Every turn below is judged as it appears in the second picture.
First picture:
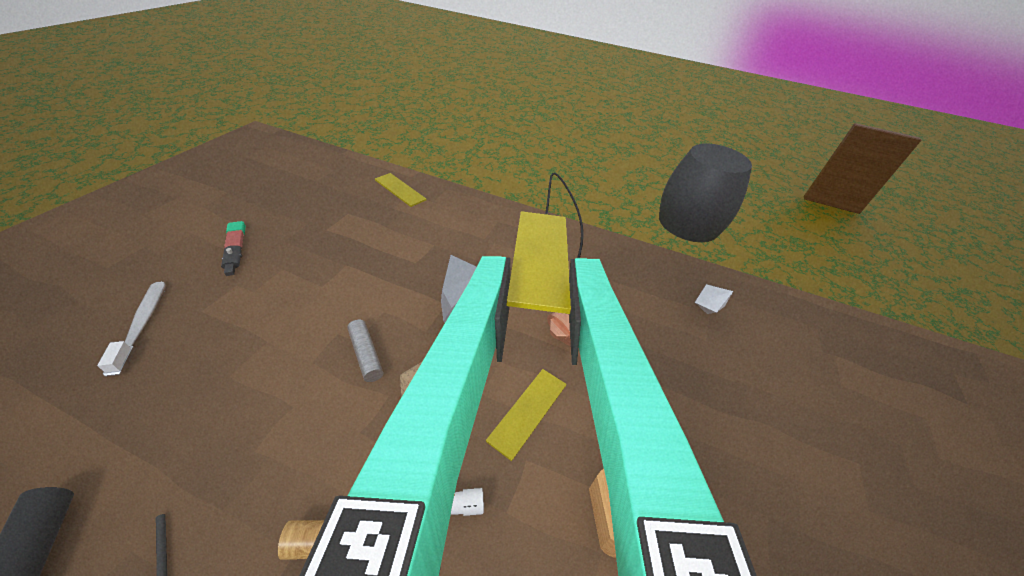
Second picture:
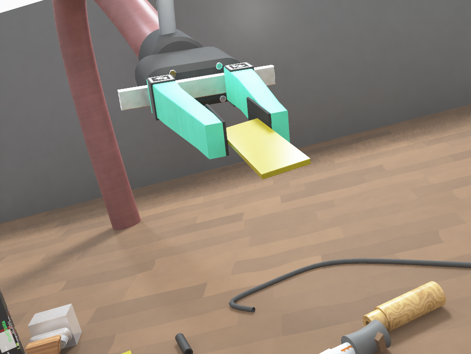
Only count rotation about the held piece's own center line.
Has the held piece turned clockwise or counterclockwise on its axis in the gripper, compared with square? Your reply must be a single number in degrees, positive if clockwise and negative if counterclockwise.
-7
